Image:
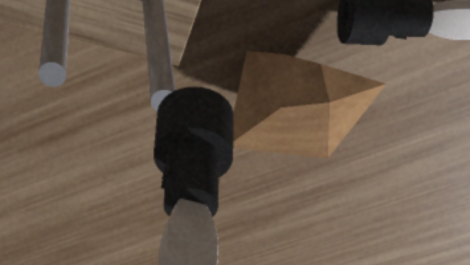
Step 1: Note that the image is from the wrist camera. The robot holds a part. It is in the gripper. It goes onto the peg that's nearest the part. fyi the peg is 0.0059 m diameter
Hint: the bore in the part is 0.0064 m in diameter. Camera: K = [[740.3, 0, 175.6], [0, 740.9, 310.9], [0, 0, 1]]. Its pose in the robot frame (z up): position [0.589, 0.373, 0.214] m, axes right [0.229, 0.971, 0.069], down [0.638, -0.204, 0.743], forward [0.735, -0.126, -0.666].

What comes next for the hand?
Swing the part's rear end 8° right and 10° closer to the camera, pivoting on its leading end. Shift the part 6.4 mm left and 4.2 mm farther from the camera. Then guide it straight on.
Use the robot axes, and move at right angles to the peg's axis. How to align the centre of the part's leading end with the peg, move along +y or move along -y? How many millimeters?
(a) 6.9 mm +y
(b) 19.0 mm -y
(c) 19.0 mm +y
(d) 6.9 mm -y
d
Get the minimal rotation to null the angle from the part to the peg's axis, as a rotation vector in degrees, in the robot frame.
[-9, -9, 0]
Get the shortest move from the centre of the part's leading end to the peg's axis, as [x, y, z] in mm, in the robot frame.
[3.4, -6.9, 0.0]
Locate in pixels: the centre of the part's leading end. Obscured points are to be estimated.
[195, 115]
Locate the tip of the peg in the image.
[163, 101]
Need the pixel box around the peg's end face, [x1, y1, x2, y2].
[150, 89, 176, 112]
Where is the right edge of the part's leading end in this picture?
[233, 113]
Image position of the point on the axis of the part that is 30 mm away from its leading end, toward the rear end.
[189, 228]
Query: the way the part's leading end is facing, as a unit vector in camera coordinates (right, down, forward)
[0.05, -0.85, 0.52]
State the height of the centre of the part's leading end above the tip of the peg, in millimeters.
13.5 mm
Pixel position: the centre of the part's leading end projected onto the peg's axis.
[167, 136]
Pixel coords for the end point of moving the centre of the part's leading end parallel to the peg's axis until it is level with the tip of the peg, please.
[190, 80]
